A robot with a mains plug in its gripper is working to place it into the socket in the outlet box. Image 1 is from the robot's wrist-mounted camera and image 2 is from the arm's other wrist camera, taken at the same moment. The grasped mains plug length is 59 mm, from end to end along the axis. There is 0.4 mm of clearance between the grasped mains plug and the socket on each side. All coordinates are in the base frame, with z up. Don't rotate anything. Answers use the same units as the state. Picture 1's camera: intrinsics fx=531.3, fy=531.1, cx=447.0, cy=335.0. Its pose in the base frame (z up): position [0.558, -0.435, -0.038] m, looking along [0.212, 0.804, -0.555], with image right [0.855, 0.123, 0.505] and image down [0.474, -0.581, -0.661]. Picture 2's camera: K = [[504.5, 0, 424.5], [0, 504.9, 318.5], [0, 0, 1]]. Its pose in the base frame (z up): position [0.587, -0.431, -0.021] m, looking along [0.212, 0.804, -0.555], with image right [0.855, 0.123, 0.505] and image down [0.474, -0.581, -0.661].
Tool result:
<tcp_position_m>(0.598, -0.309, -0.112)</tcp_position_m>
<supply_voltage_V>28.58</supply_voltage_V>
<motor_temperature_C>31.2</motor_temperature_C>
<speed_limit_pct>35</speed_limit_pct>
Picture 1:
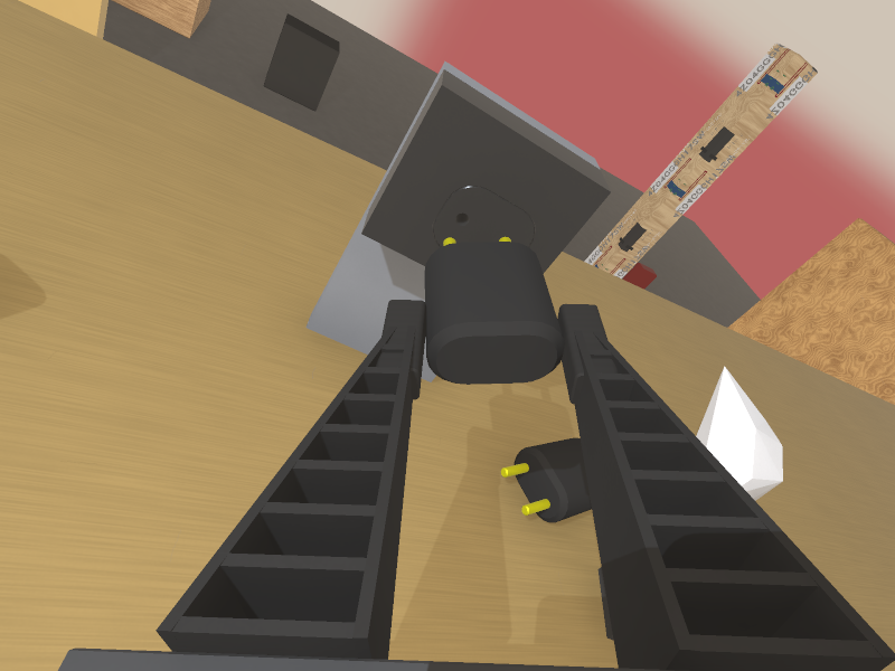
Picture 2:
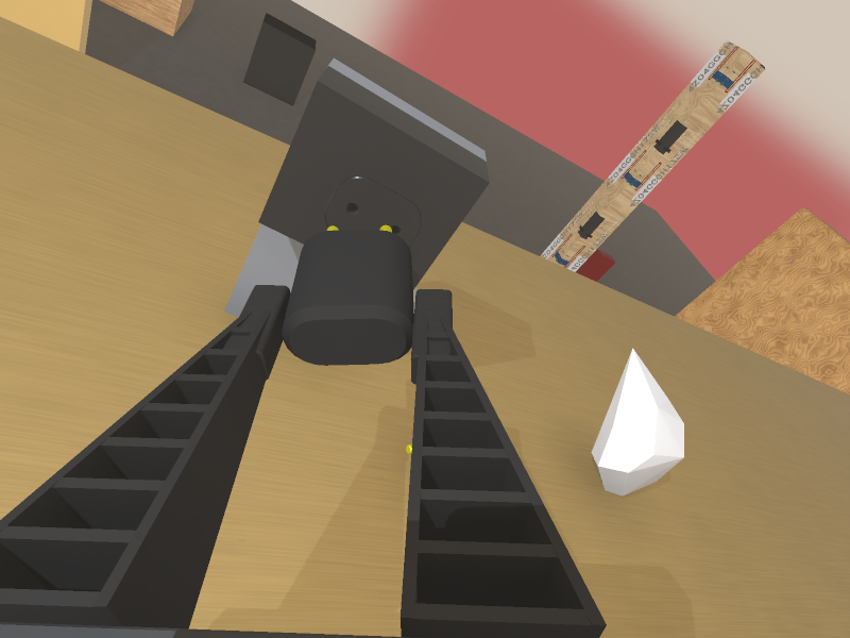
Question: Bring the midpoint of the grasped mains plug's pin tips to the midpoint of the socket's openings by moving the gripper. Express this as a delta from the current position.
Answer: (0.003, 0.018, -0.003)
